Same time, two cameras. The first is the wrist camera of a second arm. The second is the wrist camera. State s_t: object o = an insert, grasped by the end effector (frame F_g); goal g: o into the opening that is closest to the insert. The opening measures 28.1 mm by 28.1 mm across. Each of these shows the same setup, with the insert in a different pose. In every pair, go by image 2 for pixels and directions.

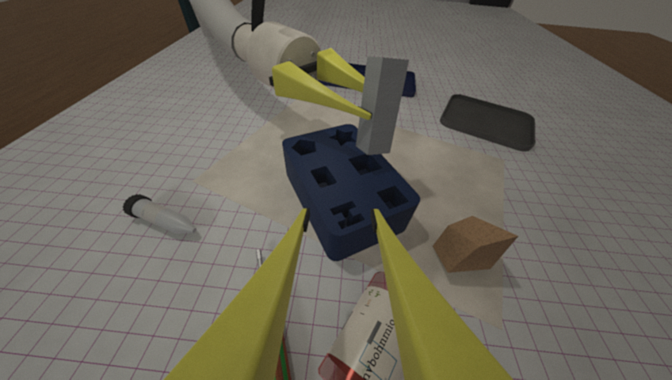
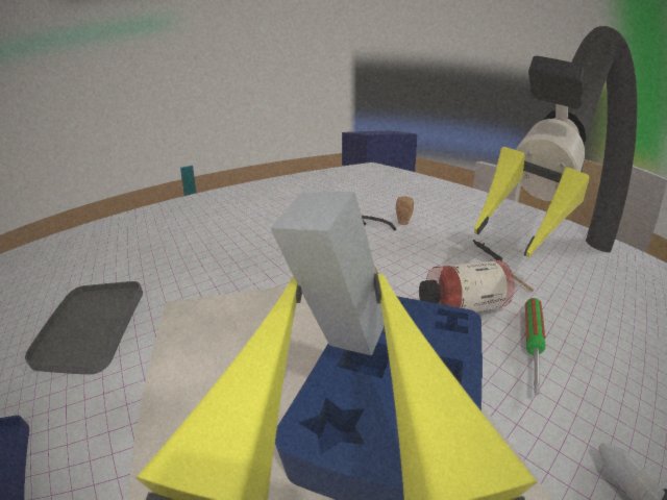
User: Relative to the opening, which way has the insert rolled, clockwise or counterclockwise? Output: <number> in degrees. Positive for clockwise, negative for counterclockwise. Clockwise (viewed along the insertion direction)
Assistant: 6
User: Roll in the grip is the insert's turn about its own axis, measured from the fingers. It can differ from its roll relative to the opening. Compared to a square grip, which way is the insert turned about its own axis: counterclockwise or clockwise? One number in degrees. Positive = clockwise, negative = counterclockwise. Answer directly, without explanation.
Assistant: 24
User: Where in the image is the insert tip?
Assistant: (358, 331)
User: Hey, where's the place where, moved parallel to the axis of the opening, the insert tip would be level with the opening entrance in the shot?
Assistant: (357, 353)
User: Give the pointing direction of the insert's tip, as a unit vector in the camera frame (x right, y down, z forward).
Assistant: [0.27, 0.75, 0.60]

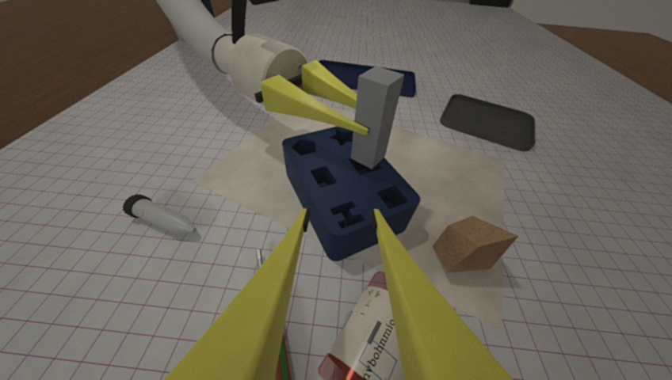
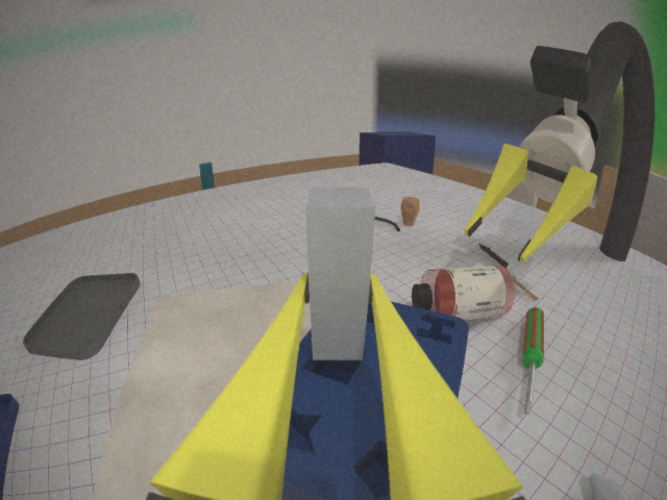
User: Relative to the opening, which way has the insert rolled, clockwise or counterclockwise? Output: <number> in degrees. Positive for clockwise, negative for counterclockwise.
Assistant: -26
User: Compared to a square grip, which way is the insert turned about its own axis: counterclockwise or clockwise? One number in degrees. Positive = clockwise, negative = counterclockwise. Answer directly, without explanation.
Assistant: -1
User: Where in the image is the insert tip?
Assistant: (337, 342)
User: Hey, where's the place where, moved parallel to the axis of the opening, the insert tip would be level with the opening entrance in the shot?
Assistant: (337, 356)
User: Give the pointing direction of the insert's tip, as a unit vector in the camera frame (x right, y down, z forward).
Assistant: [-0.01, 0.88, 0.47]

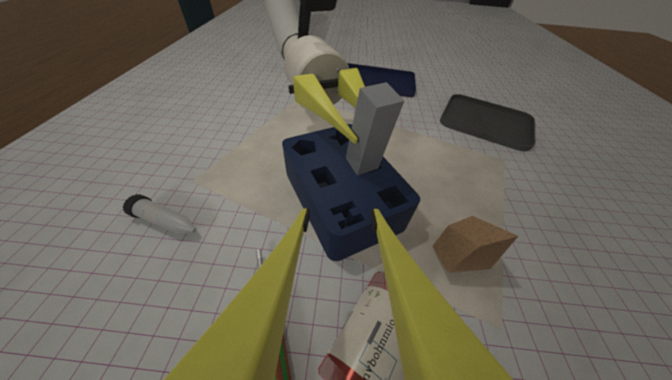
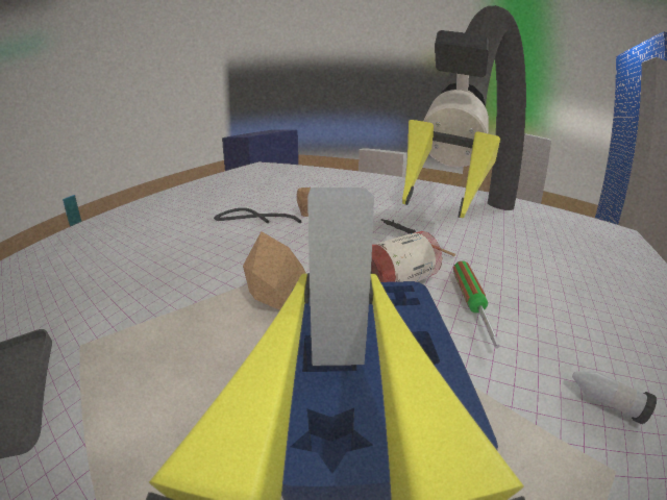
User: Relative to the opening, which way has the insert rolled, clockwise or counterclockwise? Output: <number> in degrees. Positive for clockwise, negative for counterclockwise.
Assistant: 0
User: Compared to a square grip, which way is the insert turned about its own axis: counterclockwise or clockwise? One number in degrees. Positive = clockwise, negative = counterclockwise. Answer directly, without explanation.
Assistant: -3
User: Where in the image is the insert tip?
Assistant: (337, 349)
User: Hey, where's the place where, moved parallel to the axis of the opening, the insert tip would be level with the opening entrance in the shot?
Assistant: (337, 352)
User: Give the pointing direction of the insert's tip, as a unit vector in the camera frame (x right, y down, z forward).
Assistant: [-0.01, 0.95, 0.33]

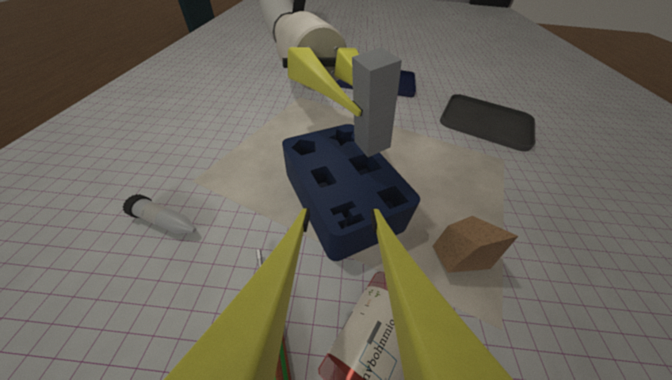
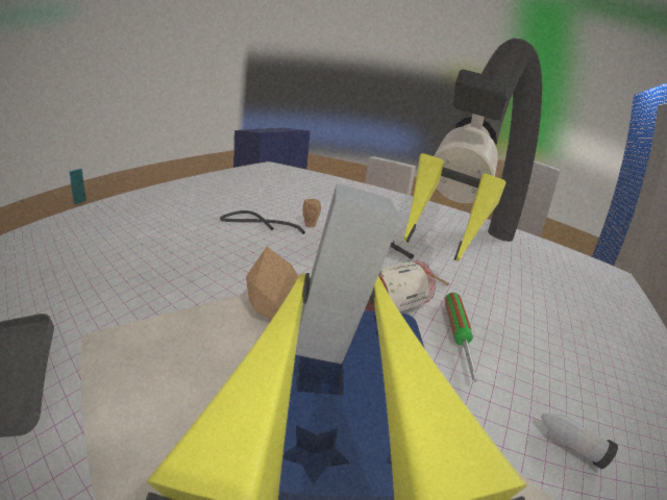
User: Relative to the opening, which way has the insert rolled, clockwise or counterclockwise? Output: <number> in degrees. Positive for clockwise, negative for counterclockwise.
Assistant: 0
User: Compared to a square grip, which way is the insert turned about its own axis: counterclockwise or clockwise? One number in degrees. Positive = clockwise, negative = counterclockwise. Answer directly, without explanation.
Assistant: 0
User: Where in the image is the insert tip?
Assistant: (318, 342)
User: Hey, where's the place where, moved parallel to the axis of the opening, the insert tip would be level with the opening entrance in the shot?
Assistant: (315, 372)
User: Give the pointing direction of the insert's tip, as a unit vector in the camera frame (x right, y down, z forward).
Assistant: [-0.26, 0.86, 0.43]

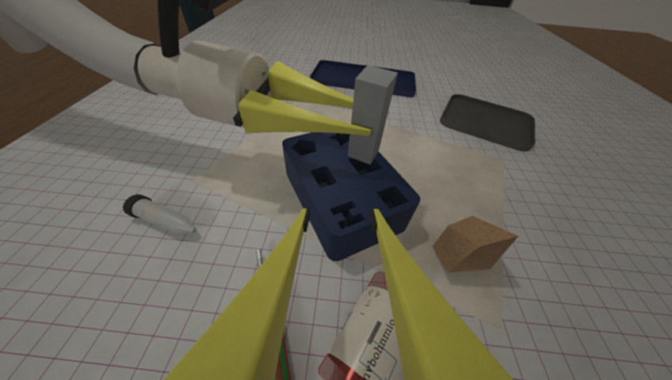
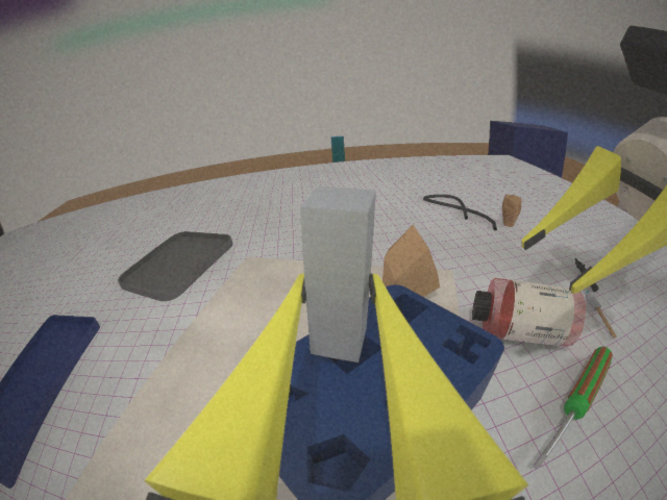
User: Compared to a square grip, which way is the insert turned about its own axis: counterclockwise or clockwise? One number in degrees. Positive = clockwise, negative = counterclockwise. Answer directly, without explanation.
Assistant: 13
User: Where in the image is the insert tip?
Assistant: (339, 340)
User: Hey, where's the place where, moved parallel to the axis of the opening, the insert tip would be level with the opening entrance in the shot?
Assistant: (340, 352)
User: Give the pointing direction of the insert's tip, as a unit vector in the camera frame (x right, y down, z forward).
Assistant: [0.01, 0.87, 0.50]

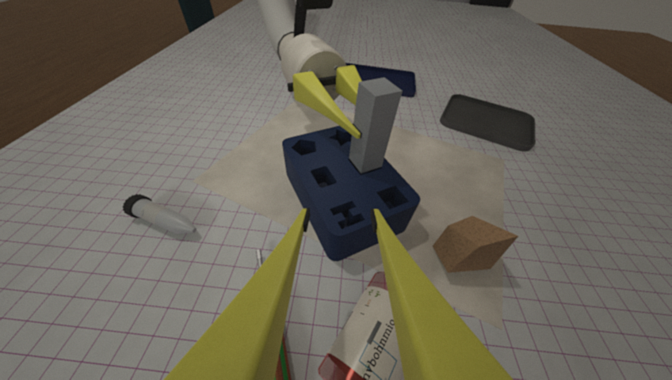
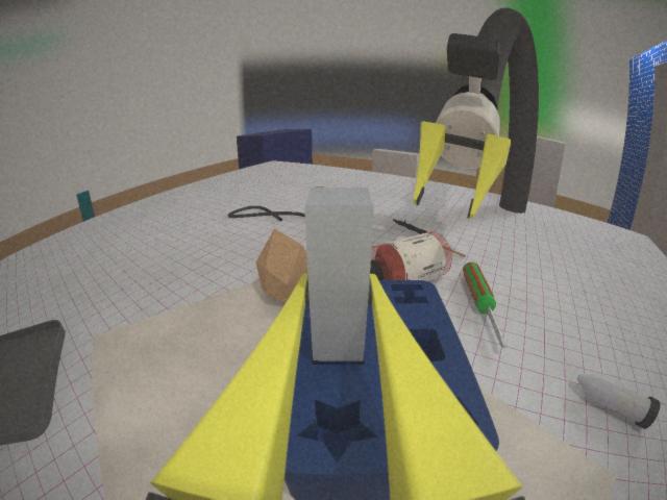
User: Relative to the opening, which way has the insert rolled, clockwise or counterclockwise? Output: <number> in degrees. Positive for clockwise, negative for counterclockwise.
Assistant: 0
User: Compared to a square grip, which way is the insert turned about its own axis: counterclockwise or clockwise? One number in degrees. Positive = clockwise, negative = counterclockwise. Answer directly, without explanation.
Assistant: 0
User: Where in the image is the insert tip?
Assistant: (338, 343)
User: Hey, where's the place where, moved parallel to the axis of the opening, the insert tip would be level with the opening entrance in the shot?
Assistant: (338, 346)
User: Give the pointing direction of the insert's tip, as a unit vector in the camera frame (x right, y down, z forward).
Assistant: [0.00, 0.89, 0.45]
